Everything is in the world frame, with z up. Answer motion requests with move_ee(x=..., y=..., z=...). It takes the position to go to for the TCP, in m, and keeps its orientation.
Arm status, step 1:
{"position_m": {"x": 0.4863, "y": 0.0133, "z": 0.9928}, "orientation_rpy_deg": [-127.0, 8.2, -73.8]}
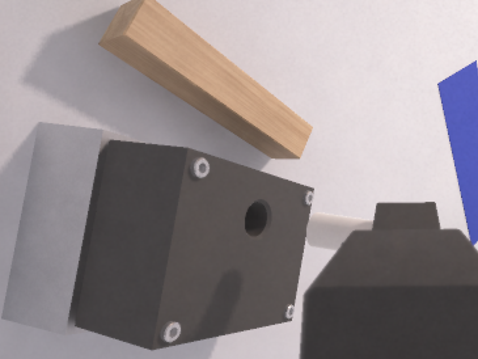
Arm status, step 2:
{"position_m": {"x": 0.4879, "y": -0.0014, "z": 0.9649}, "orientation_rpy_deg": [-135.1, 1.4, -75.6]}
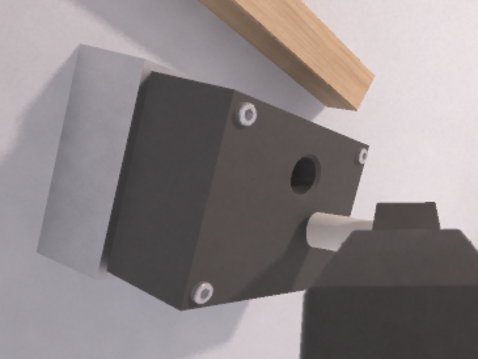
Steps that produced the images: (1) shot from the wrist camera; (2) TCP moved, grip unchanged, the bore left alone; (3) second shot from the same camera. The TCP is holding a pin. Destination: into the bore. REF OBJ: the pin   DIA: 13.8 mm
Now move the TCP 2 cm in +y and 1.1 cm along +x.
move_ee(x=0.4989, y=0.0186, z=0.9649)

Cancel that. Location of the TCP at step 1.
{"x": 0.4863, "y": 0.0133, "z": 0.9928}
